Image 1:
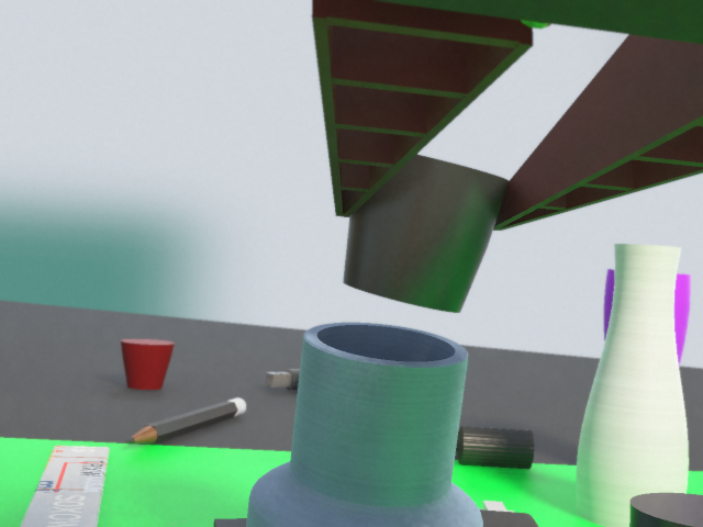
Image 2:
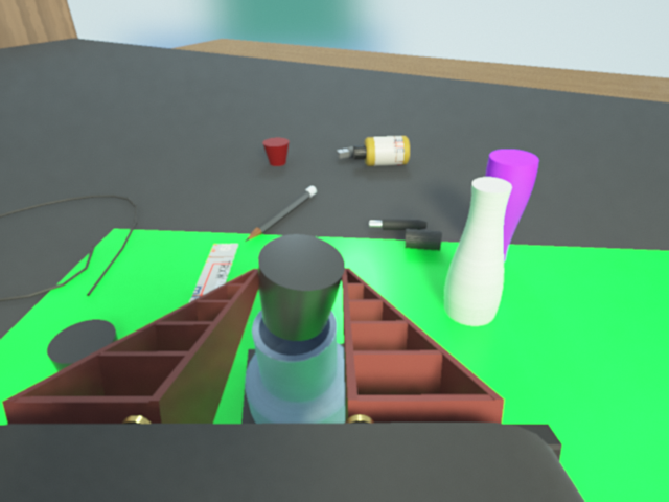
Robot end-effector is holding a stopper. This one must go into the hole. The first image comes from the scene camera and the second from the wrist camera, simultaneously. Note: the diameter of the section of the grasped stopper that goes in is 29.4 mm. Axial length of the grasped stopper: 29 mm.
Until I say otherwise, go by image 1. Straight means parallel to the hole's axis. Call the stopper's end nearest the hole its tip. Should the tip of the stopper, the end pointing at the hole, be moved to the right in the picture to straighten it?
Yes

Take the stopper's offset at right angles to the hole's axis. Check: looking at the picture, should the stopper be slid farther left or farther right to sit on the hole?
Farther left

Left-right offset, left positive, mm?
-2.1 mm

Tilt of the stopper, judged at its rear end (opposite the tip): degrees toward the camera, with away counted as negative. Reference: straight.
-6°

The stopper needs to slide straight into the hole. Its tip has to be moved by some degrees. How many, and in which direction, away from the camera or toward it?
6 degrees, away from the camera.

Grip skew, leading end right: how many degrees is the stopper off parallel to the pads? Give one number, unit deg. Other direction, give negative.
-9

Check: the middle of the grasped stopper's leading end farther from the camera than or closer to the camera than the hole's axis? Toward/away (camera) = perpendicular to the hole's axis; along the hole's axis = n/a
Closer

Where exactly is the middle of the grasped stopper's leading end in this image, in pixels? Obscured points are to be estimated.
(401, 296)

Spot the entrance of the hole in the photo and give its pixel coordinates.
(386, 342)

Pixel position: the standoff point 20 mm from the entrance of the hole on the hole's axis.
(397, 250)

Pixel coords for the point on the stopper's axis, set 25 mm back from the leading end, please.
(431, 180)

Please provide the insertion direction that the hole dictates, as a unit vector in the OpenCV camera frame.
[-0.11, 0.98, 0.16]

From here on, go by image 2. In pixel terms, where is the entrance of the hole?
(294, 325)

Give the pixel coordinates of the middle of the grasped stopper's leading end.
(295, 316)

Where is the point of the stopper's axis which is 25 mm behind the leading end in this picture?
(301, 268)

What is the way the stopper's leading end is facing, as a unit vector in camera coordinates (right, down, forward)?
[-0.15, 0.78, 0.60]

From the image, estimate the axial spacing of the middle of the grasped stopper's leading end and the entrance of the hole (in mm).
10.9 mm

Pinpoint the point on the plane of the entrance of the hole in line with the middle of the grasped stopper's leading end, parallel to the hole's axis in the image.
(296, 333)

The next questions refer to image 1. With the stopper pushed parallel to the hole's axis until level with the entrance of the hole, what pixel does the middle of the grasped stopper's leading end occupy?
(395, 347)
